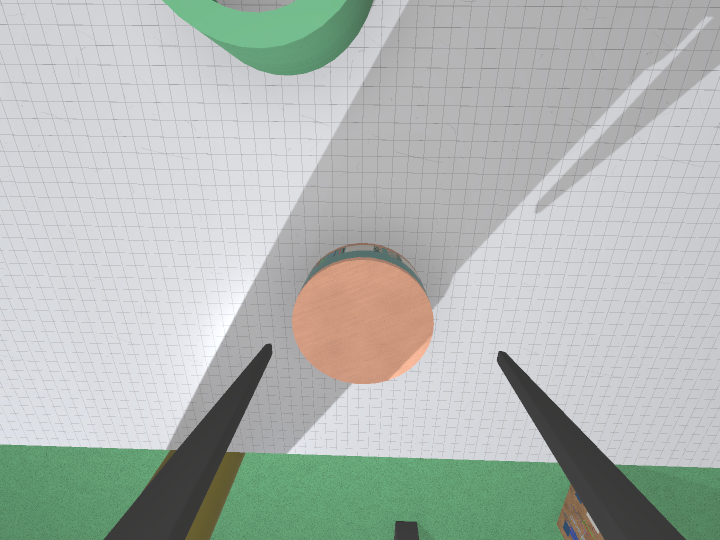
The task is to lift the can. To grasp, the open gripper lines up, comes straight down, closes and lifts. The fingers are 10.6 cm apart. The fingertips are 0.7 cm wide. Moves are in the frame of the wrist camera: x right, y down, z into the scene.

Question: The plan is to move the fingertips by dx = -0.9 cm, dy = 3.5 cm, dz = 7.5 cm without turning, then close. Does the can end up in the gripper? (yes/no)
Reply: no

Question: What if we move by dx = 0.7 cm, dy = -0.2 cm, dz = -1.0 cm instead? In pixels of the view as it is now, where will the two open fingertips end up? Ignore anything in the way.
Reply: [281, 349] and [522, 357]

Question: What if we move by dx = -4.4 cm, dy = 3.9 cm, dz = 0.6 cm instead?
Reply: [186, 423] and [402, 431]

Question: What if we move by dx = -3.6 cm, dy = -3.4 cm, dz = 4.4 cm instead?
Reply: [232, 275] and [406, 280]

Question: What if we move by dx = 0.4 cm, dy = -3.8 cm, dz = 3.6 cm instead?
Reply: [296, 268] and [477, 273]

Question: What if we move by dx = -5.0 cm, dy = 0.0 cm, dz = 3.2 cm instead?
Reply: [200, 334] and [384, 340]

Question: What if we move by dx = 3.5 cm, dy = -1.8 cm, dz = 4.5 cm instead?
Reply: [348, 301] and [521, 306]

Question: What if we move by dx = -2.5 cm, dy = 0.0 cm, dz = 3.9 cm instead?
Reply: [248, 332] and [426, 337]

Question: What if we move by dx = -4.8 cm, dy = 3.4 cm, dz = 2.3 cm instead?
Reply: [196, 399] and [390, 405]
